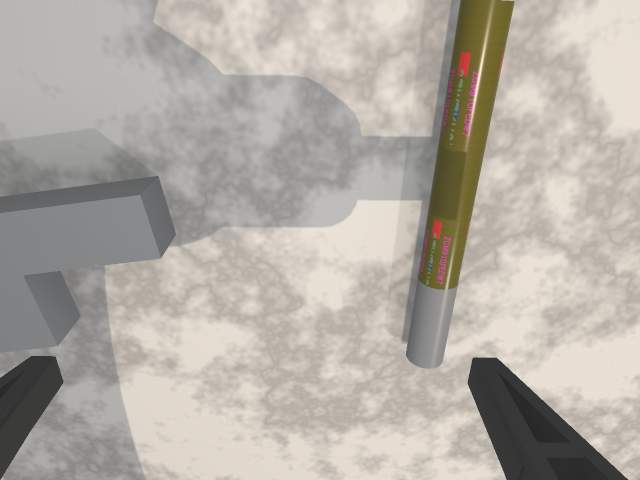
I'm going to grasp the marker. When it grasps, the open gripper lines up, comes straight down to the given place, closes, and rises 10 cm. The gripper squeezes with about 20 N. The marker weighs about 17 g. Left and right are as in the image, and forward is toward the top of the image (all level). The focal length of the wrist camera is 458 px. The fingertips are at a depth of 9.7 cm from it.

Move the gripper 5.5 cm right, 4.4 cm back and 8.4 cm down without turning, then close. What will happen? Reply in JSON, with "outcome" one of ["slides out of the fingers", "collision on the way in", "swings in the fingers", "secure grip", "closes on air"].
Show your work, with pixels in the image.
Open fingertips: (318, 309) and (524, 309)
Their height above the table: 0.8 cm
Way in: clear.
The fingers overlap it by 0.8 cm from their tips.
Width at the pads: 1.5 cm
Once gripped, the pads press on it about 5° from head-on.
Weight: about 17 g
Center of mass: (449, 211), 4.5 cm horizontally from the middle of where it's gripped
The pads can hold that.
Answer: {"outcome": "secure grip"}

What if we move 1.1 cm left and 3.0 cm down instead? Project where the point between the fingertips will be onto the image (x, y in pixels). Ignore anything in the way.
(236, 292)

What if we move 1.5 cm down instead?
(272, 326)

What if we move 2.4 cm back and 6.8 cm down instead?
(287, 291)
